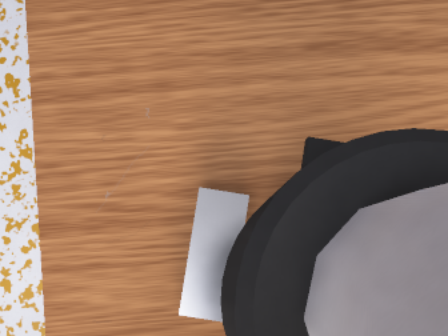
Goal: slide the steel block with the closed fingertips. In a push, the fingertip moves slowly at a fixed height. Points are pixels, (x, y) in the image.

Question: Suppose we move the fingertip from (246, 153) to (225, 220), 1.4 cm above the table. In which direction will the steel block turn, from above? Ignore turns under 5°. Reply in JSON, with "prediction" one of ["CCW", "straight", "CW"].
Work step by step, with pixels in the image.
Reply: In the image, it goes mostly down.
The center of mass is at (212, 255).
The push's line passes through the center of mass.
Pushing down, through the center of mass, slides it with almost no turn.
Answer: {"prediction": "straight"}
